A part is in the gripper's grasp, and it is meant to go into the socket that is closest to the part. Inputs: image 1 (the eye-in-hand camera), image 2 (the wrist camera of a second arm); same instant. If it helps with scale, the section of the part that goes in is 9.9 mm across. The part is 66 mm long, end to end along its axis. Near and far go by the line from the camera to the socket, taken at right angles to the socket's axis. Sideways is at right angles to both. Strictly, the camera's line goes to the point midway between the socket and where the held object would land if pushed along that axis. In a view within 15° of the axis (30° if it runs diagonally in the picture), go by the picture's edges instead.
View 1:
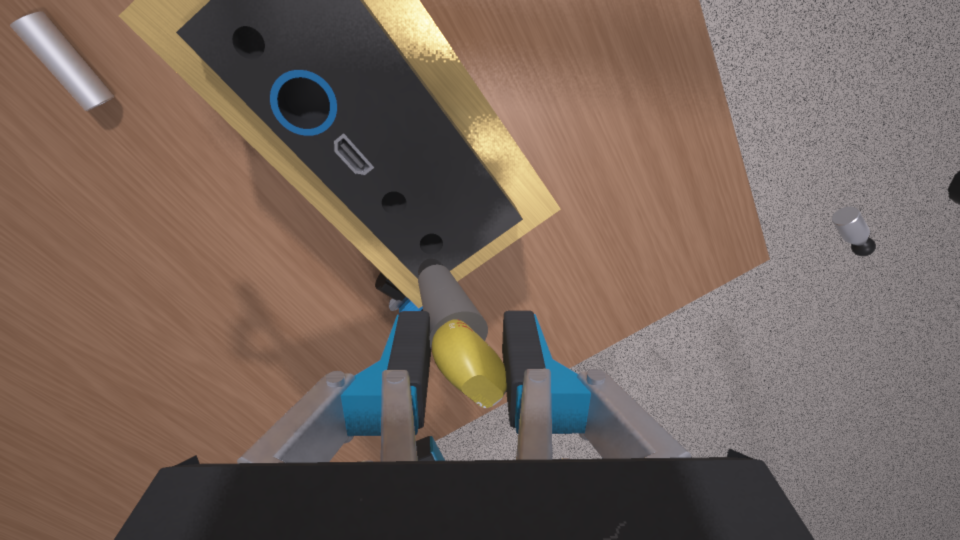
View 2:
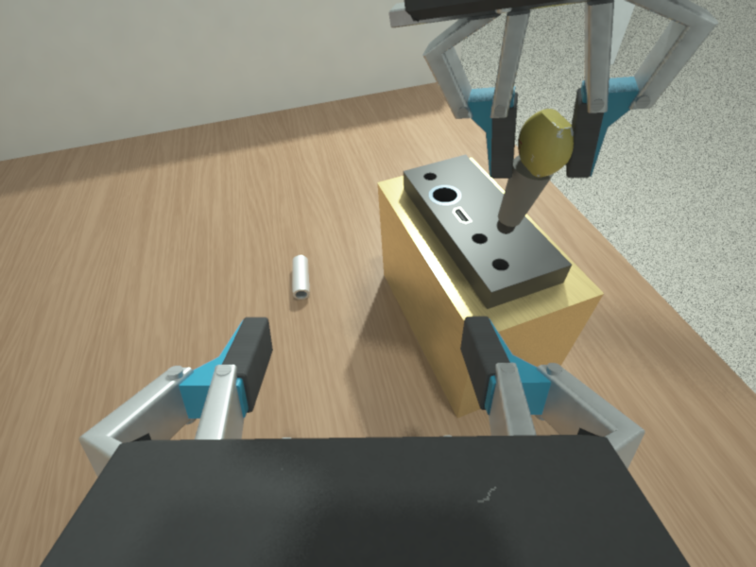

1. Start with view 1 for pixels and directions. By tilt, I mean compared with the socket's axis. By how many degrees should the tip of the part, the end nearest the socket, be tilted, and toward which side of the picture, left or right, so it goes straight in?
8° to the right

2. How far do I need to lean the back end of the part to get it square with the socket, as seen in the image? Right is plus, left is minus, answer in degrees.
-8°

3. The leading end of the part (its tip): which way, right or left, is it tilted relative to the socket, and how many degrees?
Left, 8°

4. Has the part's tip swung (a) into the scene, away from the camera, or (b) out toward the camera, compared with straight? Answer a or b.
b

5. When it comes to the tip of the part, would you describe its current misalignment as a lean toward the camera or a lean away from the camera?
Toward

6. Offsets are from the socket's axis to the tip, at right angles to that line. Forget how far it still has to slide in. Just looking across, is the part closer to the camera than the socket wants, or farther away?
closer

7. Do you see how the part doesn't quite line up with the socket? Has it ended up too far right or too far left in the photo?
It's ended up too far left.

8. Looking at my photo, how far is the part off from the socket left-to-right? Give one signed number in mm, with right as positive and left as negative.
-2.2 mm

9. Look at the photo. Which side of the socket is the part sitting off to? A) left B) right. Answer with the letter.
A
